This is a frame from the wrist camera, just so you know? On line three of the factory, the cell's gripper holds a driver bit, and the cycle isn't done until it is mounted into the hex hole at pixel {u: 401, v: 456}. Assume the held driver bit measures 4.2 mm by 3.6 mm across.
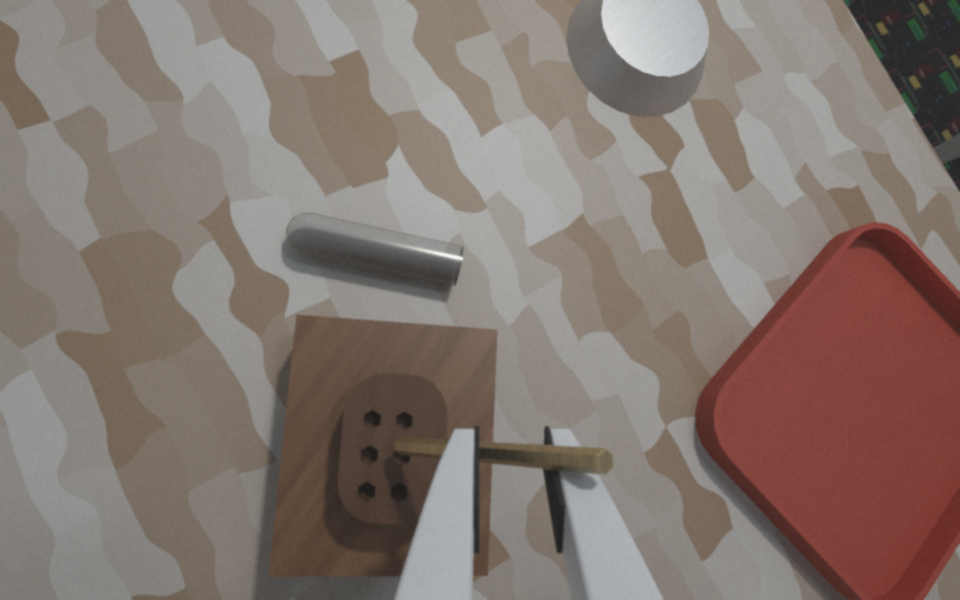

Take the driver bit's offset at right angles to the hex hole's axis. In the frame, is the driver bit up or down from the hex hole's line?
It's up from the line in the frame.
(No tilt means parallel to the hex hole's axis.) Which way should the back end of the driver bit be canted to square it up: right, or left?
It should be canted left.
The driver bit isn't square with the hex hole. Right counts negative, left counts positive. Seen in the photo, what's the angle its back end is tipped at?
-25.4°
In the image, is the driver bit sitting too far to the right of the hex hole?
No
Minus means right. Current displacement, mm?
0.9 mm
